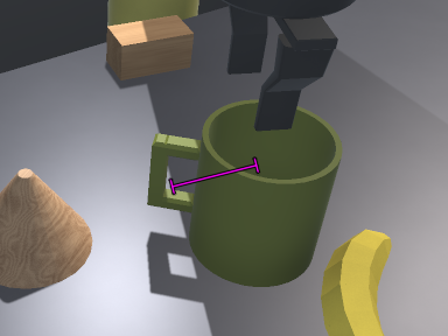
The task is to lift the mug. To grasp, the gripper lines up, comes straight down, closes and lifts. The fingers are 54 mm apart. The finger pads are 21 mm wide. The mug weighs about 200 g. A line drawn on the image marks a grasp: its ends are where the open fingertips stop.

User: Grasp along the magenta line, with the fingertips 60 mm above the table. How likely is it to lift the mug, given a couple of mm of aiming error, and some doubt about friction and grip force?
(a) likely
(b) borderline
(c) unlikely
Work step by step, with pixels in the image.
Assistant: Open fingertips: (172, 186) and (256, 165)
Way in: clear.
The fingers overlap it by 20 mm from their tips.
Width at the pads: 5 mm
Once gripped, the pads press on it about 10° from head-on.
Weight: about 200 g
Center of mass: (249, 198), 32 mm horizontally from the middle of where it's gripped
The pads can hold that.
Answer: a
